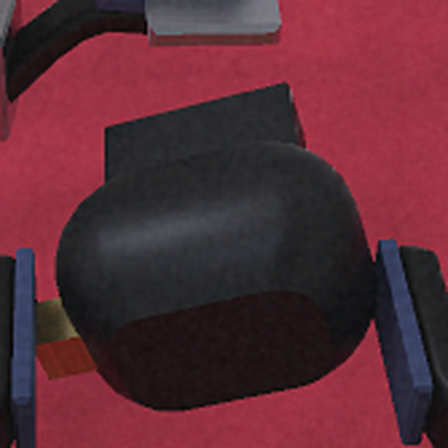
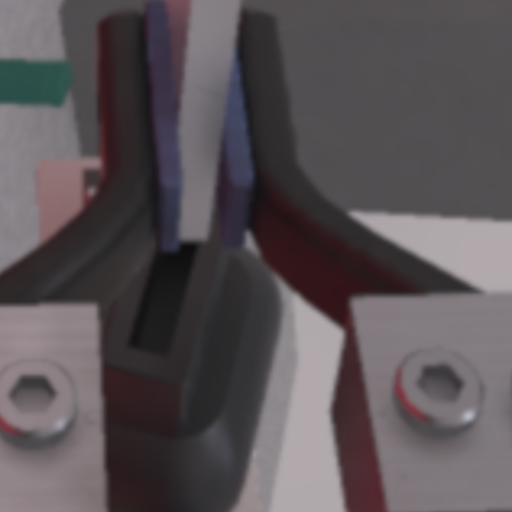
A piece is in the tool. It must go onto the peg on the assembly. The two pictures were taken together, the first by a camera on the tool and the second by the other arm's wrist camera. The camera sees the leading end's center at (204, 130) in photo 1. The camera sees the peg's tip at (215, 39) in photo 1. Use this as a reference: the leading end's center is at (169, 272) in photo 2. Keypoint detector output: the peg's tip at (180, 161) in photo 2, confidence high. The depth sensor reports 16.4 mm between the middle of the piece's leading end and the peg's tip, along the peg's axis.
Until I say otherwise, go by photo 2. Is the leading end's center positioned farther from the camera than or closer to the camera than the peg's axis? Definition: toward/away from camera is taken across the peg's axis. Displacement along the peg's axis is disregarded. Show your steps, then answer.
Photo 2: leading end at (169, 272), peg at (180, 161)
Photo 1: leading end at (204, 130), peg at (215, 39)
Let g be the gap along the axis, d the offset away from photo 2's camera, and s the offset to the right in photo 2
s ≈ 0.1 mm
In photo 2 it looks 10.6 mm out along the axis: 0.52 g - 0.86 d = 10.6
In photo 1 it looks 10.2 mm out along the axis: 0.63 g - 0.01 d - 0.78 s = 10.2
Solving: g = 16.3 mm, d = -2.5 mm
Final answer: closer
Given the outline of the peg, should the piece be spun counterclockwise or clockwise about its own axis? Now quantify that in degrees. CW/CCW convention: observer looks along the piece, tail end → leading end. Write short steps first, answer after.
Across its leading end, its midline runs from (125, 261) to (214, 284)
Matched to the peg, that would run from (123, 274) to (215, 271)
So it's rolled about 18° counterclockwise
Final answer: clockwise, 18 degrees
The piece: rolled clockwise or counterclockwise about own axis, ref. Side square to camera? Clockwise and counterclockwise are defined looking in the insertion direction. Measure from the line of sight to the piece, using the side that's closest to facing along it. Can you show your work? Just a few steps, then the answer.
Across its leading end, its midline runs from (125, 261) to (214, 284)
Square to the camera, that would run from (124, 268) to (215, 277)
So it's rolled about 10° counterclockwise
Final answer: counterclockwise
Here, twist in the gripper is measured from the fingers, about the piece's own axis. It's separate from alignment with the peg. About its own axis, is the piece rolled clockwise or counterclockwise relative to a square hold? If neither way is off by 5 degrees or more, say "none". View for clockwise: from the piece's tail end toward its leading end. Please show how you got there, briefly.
Across its leading end, its midline runs from (125, 261) to (214, 284)
Square in the fingers, that would run from (123, 274) to (215, 271)
So it's rolled about 18° counterclockwise
Final answer: counterclockwise
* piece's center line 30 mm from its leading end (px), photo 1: (221, 332)
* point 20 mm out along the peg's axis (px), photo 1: (228, 149)
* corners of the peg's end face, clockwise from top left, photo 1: (156, 34), (274, 32), (273, 43), (155, 45)
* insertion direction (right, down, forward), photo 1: [-0.03, -0.69, 0.72]
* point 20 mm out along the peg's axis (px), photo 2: (169, 267)
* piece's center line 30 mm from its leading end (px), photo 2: (158, 404)
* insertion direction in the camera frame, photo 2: [0.02, -0.64, -0.77]
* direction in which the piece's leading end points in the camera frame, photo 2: [0.01, -0.65, -0.76]
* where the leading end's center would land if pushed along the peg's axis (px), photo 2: (179, 186)
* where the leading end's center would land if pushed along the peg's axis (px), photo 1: (195, 41)
